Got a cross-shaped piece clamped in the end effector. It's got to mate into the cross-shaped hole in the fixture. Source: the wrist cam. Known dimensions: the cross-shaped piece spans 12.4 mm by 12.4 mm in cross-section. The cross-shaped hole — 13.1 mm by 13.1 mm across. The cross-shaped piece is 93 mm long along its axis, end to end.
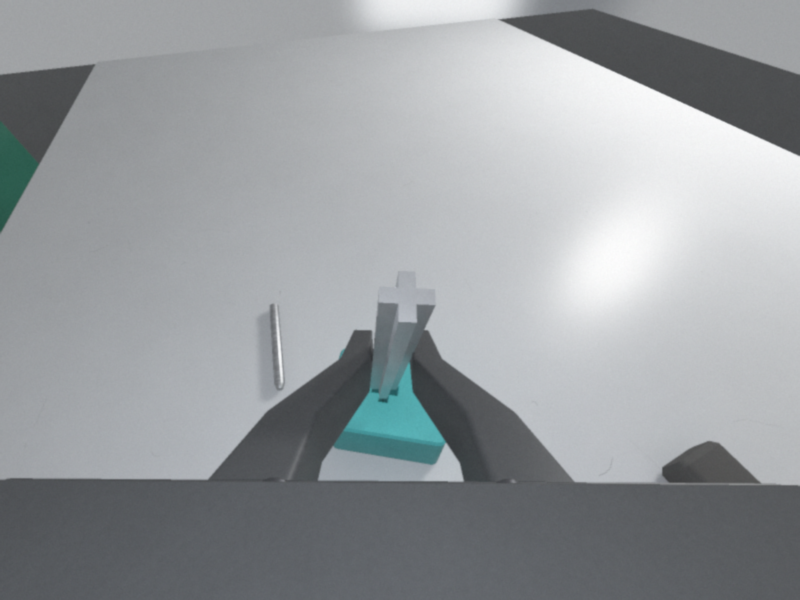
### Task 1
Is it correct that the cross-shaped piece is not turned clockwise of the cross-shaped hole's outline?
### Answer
Yes
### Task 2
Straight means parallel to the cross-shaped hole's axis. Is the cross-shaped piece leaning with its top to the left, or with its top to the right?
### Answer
Top to the right
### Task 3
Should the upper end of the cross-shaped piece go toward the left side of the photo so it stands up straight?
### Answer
Yes
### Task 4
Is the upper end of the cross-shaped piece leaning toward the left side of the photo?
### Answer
No
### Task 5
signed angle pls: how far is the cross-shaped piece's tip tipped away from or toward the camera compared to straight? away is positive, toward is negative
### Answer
+13°
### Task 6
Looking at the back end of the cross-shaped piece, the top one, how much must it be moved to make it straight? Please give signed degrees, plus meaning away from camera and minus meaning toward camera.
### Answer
+13°
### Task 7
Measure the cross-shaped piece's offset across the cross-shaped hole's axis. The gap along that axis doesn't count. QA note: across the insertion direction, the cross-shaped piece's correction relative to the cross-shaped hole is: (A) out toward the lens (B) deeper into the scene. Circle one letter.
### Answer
B
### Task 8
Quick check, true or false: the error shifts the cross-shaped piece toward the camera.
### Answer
True
